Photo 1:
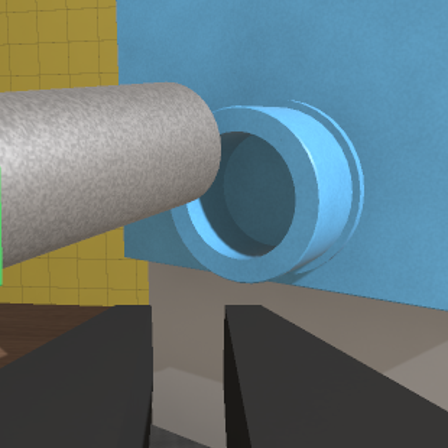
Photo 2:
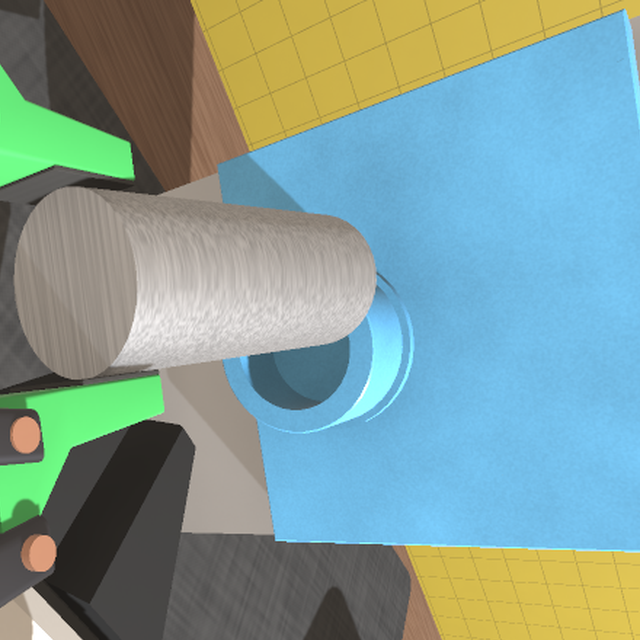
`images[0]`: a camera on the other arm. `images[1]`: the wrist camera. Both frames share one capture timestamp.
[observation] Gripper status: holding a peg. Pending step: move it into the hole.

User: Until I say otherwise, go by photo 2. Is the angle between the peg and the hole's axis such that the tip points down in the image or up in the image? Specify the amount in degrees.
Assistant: Up, 1°
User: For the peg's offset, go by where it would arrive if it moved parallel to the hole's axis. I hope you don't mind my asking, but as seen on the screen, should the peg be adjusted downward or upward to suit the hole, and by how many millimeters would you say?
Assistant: Downward, 16.4 mm
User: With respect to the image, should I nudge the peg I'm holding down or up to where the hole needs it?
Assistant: down
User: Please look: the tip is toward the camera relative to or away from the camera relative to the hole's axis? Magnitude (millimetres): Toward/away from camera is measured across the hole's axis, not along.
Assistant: Toward, 10.8 mm
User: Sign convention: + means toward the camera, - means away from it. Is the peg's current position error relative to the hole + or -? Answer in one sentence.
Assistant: The error is +.
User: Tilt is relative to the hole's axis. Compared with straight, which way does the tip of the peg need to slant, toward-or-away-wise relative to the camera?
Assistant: Away from the camera
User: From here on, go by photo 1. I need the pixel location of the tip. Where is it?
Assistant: (169, 144)
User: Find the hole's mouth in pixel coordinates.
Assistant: (236, 195)
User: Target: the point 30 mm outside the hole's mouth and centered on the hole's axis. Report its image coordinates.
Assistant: (157, 212)
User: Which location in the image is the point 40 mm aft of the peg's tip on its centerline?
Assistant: (38, 171)
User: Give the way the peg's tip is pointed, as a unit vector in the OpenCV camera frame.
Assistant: [0.59, -0.19, 0.79]
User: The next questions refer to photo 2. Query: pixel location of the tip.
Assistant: (316, 280)
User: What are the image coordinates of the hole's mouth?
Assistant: (291, 349)
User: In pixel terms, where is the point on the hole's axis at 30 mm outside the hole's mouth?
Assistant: (228, 358)
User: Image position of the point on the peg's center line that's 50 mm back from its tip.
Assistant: (173, 283)
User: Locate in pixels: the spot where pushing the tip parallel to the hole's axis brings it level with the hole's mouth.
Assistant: (328, 281)
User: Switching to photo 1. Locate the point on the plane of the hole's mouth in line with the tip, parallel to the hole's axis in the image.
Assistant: (186, 143)
